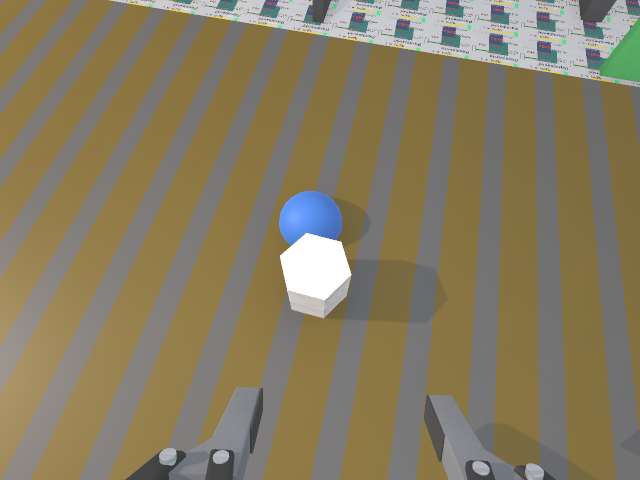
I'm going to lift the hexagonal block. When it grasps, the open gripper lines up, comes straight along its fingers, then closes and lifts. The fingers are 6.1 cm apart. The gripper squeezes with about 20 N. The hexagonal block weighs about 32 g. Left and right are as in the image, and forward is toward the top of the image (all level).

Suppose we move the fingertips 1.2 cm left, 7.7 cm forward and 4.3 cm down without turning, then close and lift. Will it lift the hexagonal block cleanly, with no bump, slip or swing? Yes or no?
Yes

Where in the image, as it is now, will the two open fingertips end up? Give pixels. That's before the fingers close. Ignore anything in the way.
(258, 256) and (367, 260)

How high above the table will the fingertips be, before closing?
2.4 cm
